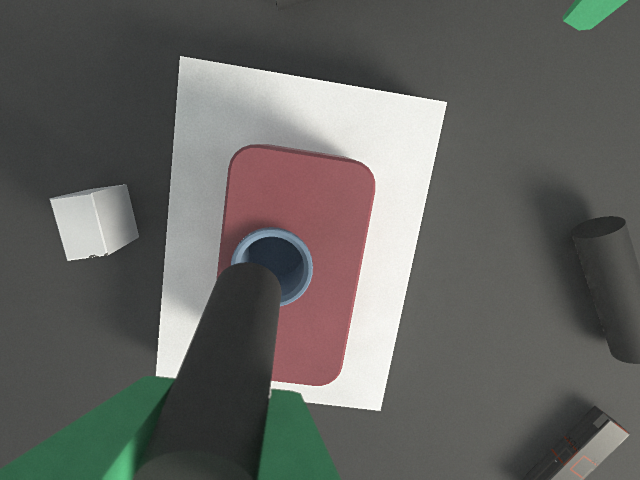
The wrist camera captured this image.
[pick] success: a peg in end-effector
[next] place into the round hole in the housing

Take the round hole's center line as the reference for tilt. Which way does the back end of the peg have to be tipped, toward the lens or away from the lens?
Toward the lens
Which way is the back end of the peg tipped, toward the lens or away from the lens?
Away from the lens
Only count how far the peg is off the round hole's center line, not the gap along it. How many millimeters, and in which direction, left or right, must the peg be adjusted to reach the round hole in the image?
5.9 mm, right
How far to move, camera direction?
7.4 mm toward the camera.
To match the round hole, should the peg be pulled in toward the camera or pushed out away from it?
Pulled in
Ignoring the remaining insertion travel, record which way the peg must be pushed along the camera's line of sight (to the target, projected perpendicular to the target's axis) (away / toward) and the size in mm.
Toward, 7.4 mm
